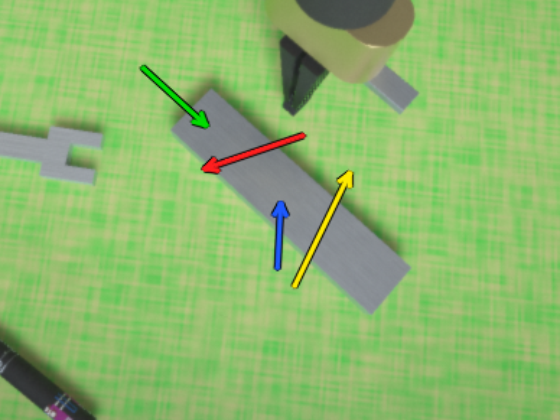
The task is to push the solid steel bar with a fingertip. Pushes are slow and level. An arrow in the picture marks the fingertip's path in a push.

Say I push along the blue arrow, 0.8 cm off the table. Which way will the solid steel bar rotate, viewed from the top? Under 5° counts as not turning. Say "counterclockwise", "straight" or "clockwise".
straight
